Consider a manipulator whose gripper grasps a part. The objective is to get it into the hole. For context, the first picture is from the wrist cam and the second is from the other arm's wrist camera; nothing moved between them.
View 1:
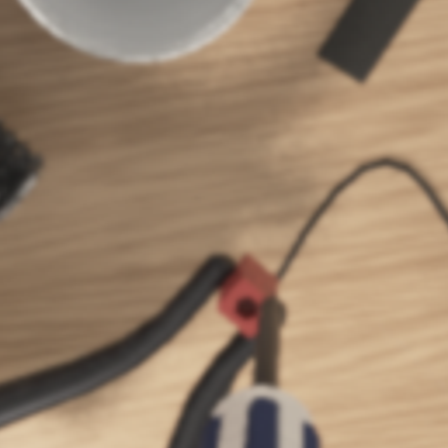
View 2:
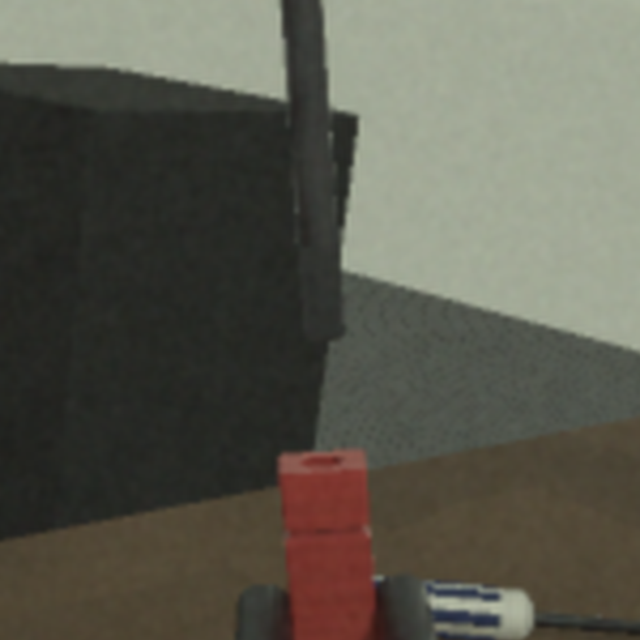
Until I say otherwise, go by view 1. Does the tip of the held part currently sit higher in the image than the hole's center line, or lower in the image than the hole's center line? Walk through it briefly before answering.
Leading end at (270, 305), hole at (246, 308)
Gap along the axis ≈ 11.8 mm
Pushed straight in, it lands at (271, 290)
Its miss has a component of 18.0 px toward the top of the picture
Scale that way ≈ 5.14 px/mm
Offset = 18.0 / 5.14 = 3.5 mm
=> Higher

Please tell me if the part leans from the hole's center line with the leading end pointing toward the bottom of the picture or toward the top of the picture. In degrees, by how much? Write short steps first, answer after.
Leading end at (270, 305)
50 mm back along its center line: (264, 387)
If it were straight, that would be at (264, 387)
The difference has a component of 0.0 px toward the top of the picture
At about 6.34 px/mm, that's 0.0 / 6.34 = 0.0 mm
Its back end leans asin(0.0 / 50) = 0° that way
=> 0 degrees

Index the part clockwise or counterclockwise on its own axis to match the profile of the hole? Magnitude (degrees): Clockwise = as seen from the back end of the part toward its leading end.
Unclear from this view: probably between 15 degrees clockwise and 21 degrees counterclockwise. I'd look again from closer, or from another side.
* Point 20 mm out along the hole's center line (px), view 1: (243, 336)
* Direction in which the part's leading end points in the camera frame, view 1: [0.00, -0.35, 0.94]
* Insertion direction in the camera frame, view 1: [0.00, -0.35, 0.94]
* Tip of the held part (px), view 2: (325, 338)
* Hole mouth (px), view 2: (322, 461)
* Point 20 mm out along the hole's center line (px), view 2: (308, 269)
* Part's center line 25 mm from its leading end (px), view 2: (307, 94)
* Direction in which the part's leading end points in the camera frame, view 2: [0.09, 0.96, 0.27]
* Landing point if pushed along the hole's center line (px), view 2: (332, 447)
